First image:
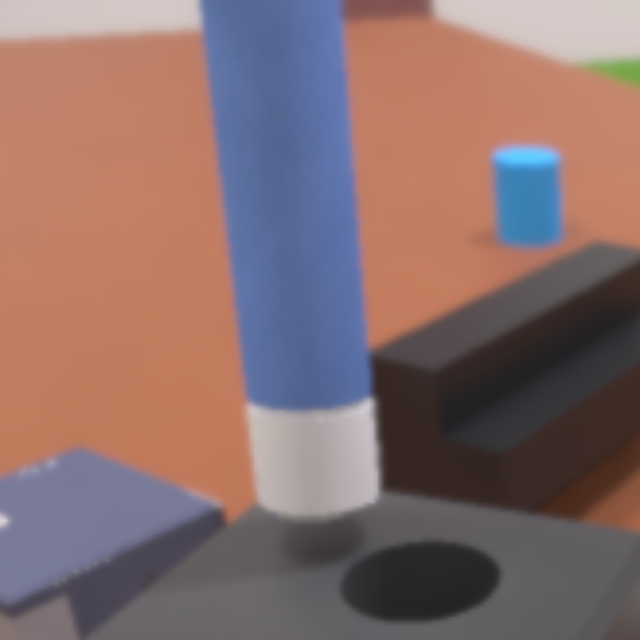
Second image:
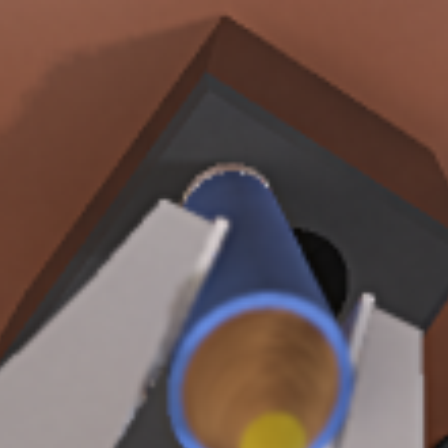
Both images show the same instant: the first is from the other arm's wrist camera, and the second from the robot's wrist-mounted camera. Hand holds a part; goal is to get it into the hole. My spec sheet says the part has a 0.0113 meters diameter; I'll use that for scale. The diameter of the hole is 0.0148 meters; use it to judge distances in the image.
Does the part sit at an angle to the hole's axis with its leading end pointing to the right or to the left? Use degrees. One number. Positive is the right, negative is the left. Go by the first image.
-2.7
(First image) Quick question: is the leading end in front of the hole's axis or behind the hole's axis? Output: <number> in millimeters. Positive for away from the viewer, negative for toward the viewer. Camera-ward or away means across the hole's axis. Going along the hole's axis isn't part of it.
10.7
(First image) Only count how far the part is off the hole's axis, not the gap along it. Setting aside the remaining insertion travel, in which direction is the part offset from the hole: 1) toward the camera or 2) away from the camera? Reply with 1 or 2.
2
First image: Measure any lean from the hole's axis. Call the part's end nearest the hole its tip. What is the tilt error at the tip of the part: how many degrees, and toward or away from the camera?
7.4° toward the camera
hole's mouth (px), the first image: [421, 579]
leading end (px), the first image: [320, 504]
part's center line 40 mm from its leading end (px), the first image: [277, 67]
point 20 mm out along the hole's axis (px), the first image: [398, 384]
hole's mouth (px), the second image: [290, 286]
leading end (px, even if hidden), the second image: [227, 209]
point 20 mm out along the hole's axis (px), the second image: [291, 338]
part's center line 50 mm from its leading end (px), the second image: [240, 274]
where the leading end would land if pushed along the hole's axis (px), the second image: [228, 202]
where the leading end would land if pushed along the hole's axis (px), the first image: [325, 536]
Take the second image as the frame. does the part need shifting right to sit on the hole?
yes
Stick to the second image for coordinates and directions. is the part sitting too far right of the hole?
no
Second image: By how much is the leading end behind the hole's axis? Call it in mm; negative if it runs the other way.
-10.8
